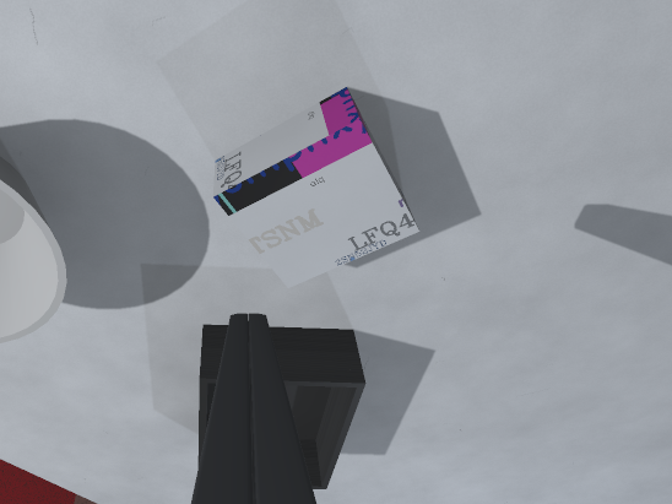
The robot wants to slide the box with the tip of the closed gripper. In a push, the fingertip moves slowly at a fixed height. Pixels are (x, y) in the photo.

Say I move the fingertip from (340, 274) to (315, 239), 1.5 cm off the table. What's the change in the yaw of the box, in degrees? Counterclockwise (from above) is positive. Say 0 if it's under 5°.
-11
